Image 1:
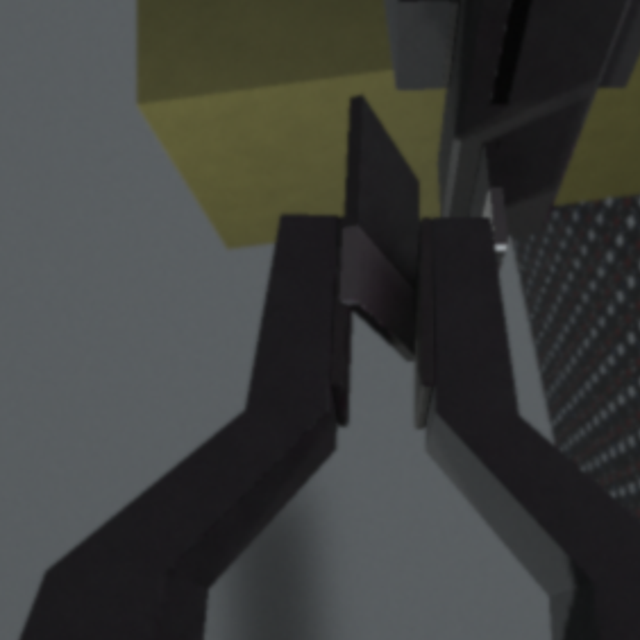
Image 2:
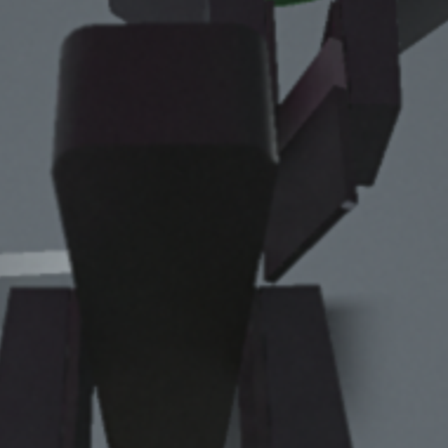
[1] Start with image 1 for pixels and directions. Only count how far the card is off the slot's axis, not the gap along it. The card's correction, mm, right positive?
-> 19 mm

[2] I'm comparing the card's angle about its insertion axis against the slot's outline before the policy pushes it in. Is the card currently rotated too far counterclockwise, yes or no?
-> Yes.

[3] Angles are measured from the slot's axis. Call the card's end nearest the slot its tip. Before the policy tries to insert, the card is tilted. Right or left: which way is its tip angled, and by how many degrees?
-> Right, 2 degrees

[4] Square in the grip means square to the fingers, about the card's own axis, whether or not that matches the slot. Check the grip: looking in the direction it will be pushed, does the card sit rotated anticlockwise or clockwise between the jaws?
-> It sits rotated anticlockwise between the jaws.

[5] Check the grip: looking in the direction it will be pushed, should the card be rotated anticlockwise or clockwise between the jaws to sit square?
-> It should be rotated clockwise between the jaws.

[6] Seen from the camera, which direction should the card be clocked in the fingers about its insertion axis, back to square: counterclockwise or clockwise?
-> clockwise

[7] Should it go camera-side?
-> Yes.

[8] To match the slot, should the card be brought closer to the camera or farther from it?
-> Closer
